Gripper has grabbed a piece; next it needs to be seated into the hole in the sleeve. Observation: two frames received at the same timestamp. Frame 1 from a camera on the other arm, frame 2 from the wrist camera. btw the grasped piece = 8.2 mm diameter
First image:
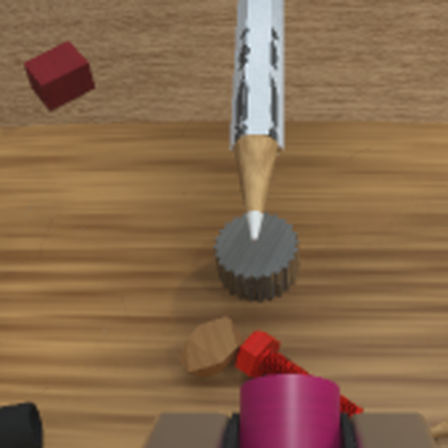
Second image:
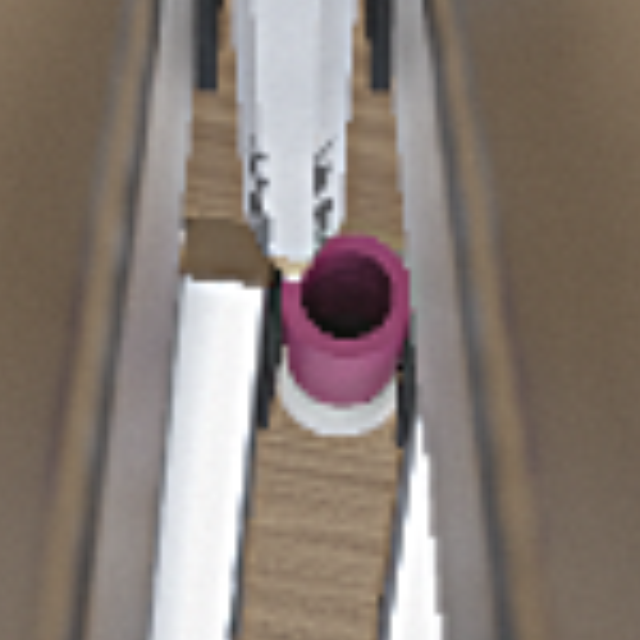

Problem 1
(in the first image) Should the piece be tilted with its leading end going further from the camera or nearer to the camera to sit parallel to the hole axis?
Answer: further

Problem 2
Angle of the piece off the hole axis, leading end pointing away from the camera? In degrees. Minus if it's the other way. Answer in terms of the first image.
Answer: -6

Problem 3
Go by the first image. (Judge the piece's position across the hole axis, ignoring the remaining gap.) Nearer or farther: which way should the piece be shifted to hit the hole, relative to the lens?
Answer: Farther

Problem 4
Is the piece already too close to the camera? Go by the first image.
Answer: Yes
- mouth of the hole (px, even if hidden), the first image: (289, 390)
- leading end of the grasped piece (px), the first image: (254, 240)
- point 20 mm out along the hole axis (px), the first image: (289, 257)
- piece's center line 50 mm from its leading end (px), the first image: (260, 8)
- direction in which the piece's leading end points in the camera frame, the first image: [0.00, 0.86, -0.51]
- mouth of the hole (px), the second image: (347, 294)
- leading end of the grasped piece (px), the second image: (292, 278)
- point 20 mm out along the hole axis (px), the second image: (350, 255)
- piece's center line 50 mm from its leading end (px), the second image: (293, 67)
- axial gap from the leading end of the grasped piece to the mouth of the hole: 21.2 mm
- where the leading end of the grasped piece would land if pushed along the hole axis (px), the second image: (294, 318)
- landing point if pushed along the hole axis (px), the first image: (251, 382)

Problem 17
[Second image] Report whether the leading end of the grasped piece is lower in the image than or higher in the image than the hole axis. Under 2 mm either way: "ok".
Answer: lower

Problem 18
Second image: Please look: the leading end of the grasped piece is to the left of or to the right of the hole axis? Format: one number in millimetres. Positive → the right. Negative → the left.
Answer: -5.4

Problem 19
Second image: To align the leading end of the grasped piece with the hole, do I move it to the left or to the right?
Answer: right
